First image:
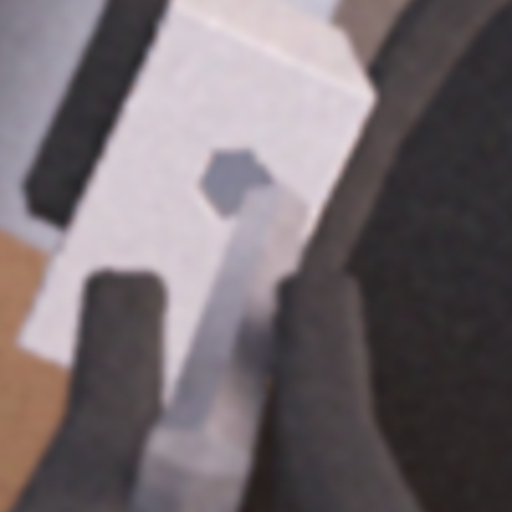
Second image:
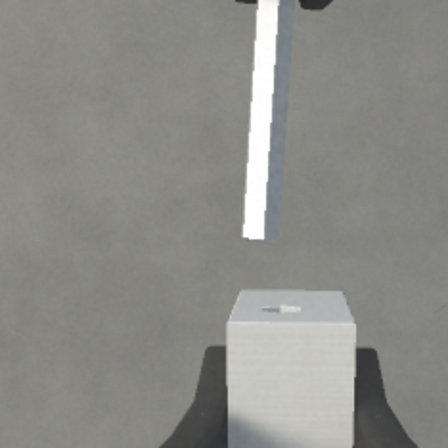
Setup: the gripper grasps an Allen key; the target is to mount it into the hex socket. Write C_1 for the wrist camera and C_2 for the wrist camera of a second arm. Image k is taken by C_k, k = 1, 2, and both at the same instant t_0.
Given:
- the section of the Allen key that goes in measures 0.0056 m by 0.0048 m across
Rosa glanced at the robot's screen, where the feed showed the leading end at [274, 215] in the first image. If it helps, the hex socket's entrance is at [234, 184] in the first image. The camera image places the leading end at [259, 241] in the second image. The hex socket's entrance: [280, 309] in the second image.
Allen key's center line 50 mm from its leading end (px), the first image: [203, 443]
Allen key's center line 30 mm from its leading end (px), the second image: [274, 16]
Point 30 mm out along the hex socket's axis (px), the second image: [282, 88]
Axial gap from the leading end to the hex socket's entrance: 9.6 mm
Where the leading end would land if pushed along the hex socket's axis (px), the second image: [259, 309]
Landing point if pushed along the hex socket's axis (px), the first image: [272, 193]
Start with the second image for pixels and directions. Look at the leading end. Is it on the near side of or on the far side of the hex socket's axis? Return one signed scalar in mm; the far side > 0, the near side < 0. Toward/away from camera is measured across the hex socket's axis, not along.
-0.6
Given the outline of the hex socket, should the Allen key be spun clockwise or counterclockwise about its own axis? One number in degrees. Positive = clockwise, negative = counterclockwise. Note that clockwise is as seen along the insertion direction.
10
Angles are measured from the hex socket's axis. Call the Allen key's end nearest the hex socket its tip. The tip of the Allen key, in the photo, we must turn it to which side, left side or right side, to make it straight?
right
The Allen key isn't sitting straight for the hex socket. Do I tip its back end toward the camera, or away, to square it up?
Toward
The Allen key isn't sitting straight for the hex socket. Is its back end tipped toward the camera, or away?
Away
